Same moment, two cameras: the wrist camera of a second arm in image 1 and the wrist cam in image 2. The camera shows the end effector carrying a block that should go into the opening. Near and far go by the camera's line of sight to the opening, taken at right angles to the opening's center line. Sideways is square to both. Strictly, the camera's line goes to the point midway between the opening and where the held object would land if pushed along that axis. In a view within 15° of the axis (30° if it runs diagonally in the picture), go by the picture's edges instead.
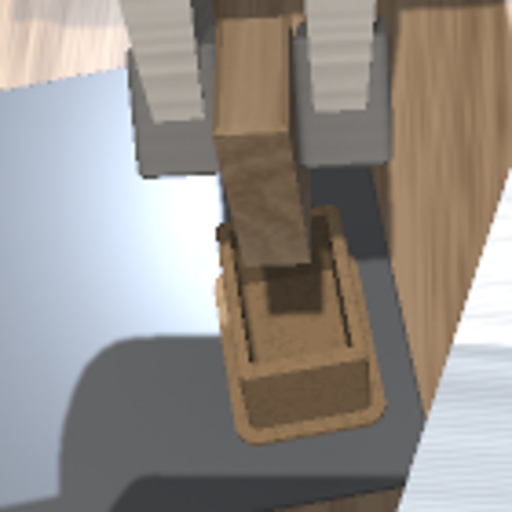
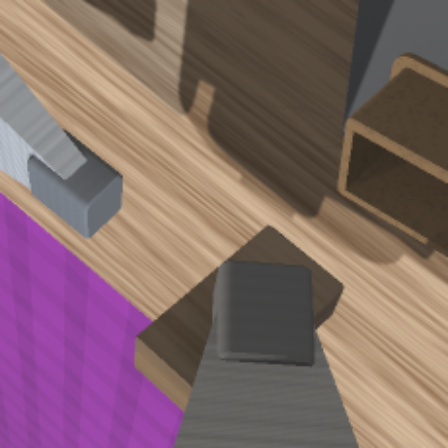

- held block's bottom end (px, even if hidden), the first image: (278, 213)
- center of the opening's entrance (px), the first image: (289, 287)
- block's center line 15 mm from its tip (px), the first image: (265, 146)
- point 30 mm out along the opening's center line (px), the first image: (270, 162)
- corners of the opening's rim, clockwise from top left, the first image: (228, 231), (326, 214), (352, 346), (249, 364)
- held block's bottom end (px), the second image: (304, 267)
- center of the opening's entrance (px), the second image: (401, 191)
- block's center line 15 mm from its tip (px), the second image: (239, 324)
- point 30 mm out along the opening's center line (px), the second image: (287, 305)
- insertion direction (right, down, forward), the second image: [0.66, -0.64, 0.40]
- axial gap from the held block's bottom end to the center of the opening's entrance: 23 mm
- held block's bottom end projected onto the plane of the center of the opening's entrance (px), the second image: (388, 184)
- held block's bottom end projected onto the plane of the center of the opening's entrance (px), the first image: (291, 304)
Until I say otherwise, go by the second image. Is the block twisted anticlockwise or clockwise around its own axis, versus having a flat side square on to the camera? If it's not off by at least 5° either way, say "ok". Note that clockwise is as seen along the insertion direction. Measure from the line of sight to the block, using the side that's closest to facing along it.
anticlockwise
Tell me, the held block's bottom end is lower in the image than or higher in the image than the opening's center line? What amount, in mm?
2 mm higher
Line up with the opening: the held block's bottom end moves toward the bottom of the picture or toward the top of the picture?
down
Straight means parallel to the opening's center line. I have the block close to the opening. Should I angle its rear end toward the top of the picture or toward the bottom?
Bottom
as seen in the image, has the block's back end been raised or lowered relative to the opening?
it's been raised.
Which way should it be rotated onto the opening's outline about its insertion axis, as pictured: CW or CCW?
CCW
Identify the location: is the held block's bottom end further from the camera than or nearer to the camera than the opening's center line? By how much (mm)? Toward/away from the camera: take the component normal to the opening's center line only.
1 mm further
